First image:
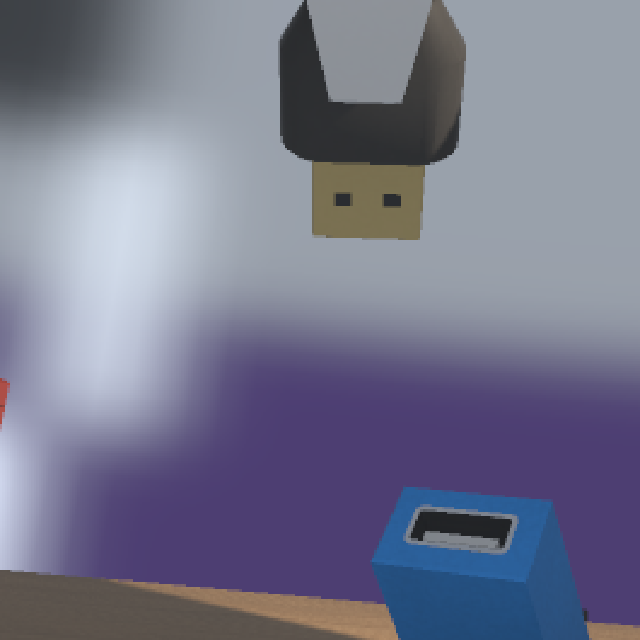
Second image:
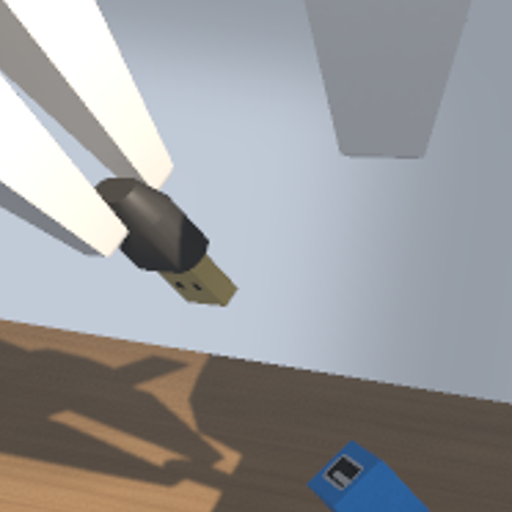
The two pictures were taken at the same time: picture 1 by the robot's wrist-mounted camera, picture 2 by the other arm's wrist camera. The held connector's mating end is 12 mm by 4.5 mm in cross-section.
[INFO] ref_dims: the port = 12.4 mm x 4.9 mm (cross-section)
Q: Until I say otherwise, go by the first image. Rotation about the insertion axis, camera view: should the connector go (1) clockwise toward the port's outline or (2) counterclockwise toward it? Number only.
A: 1
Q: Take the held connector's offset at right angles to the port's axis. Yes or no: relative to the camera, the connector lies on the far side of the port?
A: Yes
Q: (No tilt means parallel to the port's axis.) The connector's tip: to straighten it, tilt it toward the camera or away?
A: Toward, by 12°.
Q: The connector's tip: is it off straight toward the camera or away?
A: Away, by 12°.
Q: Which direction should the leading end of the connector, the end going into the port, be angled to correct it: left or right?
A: right
